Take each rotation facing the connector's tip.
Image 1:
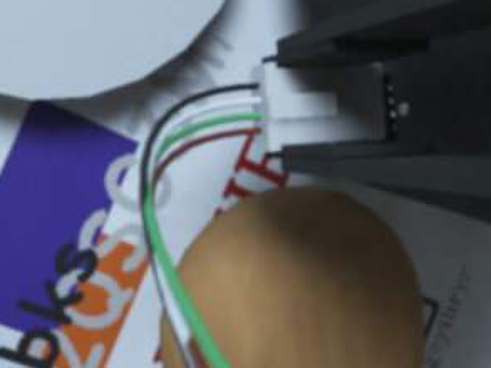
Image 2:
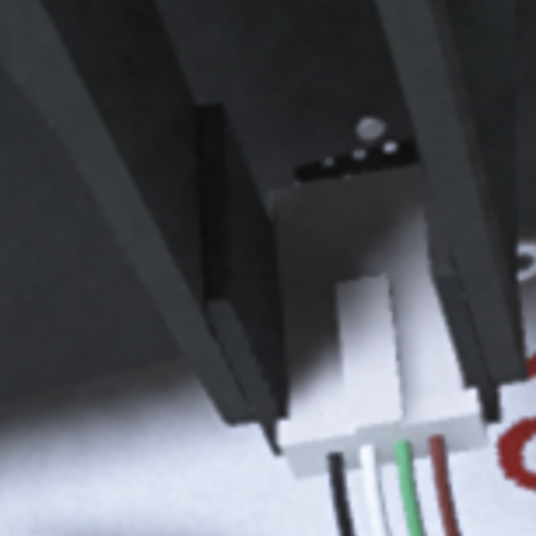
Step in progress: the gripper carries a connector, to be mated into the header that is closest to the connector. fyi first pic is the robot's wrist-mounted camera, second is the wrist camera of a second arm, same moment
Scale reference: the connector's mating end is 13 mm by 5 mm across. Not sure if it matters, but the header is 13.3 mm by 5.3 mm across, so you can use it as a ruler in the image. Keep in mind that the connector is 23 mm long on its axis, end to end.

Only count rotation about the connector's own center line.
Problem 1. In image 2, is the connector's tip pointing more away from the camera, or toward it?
Away

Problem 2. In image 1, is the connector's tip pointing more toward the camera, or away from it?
Away
